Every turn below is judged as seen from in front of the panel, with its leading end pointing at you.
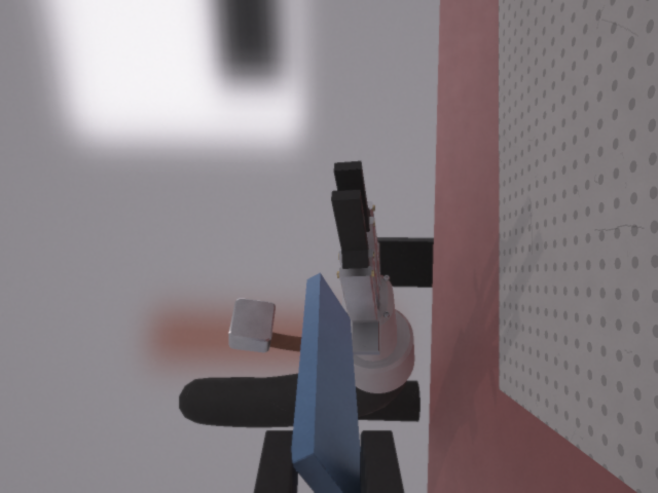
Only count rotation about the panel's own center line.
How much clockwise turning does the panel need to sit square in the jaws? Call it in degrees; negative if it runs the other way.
-30
